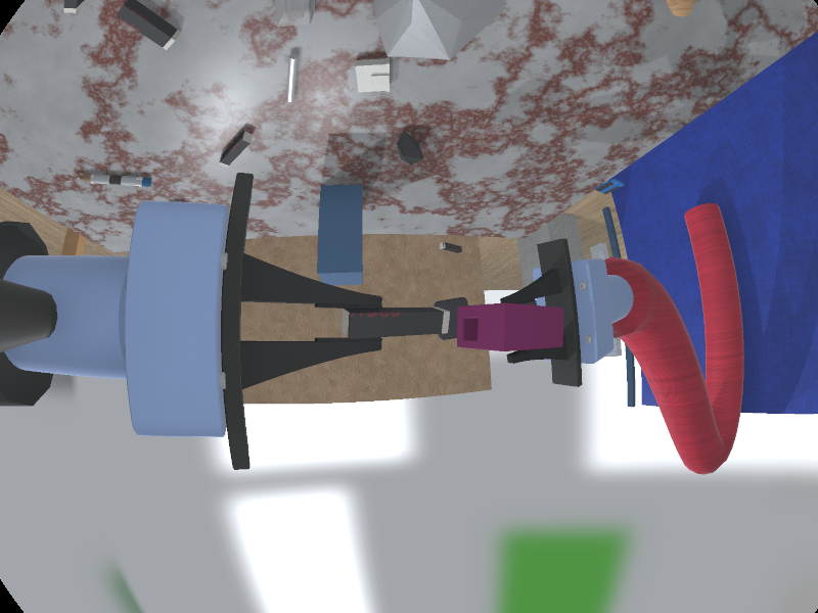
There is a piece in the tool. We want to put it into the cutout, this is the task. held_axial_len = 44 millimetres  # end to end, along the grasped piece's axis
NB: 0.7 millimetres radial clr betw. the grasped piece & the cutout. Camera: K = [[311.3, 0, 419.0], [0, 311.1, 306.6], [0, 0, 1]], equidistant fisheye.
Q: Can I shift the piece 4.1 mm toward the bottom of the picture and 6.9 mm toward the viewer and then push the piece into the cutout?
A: Not yet. That move goes the wrong way. Swing the piece's tail end 3 degrees toward the top of the picture, pivoting on its tip. Turn it 13 degrees anticlockwise, as seen from its tail end. Shift the piece 4.1 mm toward the bottom of the picture and 6.9 mm away from the viewer. Then guide it straight in.
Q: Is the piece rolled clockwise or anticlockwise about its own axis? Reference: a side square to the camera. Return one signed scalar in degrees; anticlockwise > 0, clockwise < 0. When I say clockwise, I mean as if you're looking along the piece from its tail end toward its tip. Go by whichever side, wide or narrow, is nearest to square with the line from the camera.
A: -14
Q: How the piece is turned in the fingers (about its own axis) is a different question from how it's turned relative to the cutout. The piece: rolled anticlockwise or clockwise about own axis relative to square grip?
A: Clockwise
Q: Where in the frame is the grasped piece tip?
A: [442, 319]
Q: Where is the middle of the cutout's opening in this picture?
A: [469, 329]
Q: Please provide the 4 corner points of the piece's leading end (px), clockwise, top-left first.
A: [437, 307], [450, 311], [447, 333], [435, 327]
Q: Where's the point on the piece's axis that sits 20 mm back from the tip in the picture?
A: [402, 321]
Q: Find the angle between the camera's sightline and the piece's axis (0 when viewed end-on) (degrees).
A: 55
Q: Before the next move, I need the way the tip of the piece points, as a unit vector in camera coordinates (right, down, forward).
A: [0.86, -0.01, 0.51]
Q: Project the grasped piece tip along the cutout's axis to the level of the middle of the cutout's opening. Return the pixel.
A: [479, 320]
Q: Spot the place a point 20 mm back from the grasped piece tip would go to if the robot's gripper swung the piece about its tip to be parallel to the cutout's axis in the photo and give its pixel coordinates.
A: [402, 318]
